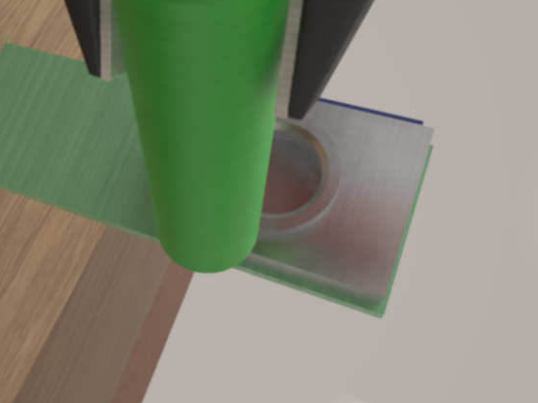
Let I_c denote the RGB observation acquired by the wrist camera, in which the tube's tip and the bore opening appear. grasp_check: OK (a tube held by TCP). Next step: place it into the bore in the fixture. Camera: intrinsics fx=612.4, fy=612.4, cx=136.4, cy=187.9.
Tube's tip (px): [207, 226]
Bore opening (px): [274, 168]
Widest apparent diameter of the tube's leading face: 100 px
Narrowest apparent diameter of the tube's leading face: 90 px
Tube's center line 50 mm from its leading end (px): [205, 131]
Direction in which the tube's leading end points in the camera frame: [0.11, 0.47, 0.87]
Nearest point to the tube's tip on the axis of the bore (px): [271, 137]
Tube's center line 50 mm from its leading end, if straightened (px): [174, 163]
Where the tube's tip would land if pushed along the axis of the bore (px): [218, 248]

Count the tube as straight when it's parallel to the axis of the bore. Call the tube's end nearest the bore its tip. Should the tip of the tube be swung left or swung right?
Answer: It should be swung right.

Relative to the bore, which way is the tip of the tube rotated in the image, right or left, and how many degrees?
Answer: Left, 9.4 degrees

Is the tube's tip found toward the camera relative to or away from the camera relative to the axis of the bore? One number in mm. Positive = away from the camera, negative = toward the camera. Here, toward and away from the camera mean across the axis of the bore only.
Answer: -21.8

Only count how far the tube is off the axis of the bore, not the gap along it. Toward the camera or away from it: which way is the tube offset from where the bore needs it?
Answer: Toward

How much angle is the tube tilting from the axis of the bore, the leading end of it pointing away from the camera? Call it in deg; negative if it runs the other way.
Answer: -6.9
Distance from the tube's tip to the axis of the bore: 33.1 mm
